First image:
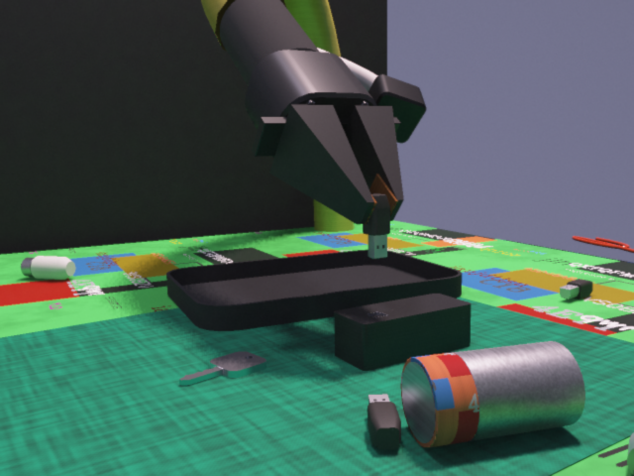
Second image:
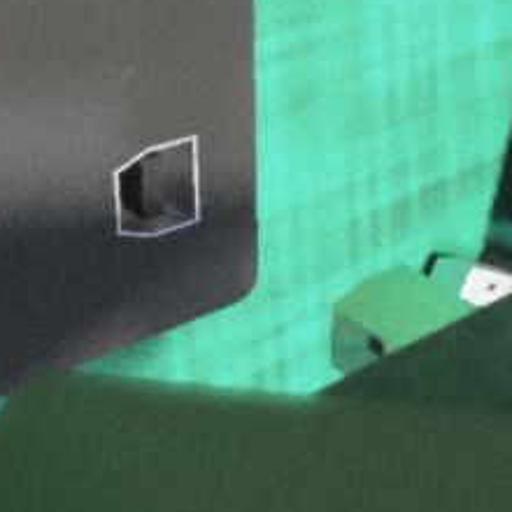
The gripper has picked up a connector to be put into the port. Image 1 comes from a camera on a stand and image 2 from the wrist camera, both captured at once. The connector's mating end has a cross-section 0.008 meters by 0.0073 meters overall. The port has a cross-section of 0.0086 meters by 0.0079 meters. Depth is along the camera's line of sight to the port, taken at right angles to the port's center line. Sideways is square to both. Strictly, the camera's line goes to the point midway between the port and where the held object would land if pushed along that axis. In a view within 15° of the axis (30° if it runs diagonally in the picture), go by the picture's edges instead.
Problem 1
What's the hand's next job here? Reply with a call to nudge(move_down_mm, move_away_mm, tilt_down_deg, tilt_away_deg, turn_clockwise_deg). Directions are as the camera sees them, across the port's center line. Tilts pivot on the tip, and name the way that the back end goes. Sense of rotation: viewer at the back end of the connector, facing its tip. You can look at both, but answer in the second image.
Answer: nudge(0.1, -0.1, 0, 0, 0)
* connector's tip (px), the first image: (376, 256)
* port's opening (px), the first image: (376, 314)
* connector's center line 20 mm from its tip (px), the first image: (376, 218)
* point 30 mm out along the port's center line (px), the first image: (376, 258)
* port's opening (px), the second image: (157, 190)
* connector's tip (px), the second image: (365, 318)
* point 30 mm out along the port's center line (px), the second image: (359, 316)
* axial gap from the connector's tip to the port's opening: 30.6 mm
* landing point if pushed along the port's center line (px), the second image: (159, 190)
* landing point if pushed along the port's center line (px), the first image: (376, 314)
